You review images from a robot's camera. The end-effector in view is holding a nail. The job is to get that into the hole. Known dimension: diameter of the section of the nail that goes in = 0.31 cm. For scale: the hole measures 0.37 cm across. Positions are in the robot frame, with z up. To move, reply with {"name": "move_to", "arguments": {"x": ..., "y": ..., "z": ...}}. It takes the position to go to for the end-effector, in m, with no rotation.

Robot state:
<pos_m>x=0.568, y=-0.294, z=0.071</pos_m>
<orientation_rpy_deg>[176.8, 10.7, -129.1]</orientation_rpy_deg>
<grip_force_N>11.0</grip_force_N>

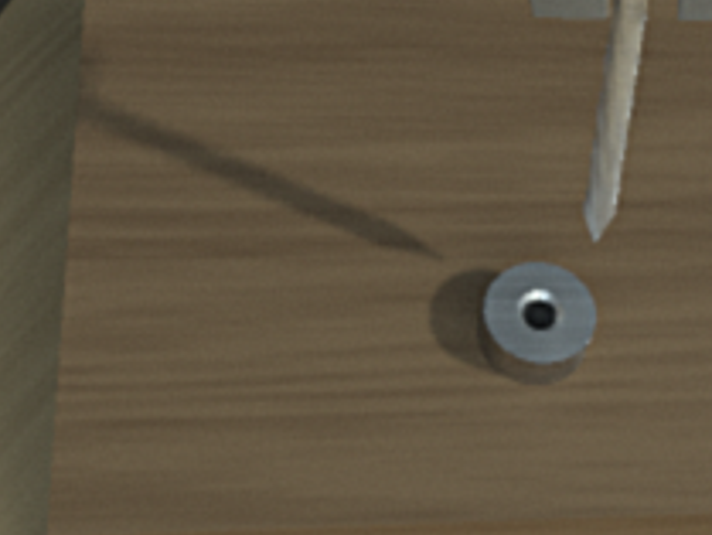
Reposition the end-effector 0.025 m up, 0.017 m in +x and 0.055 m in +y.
{"name": "move_to", "arguments": {"x": 0.585, "y": -0.239, "z": 0.096}}
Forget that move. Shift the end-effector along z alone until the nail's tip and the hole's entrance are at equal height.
{"name": "move_to", "arguments": {"x": 0.568, "y": -0.294, "z": 0.063}}
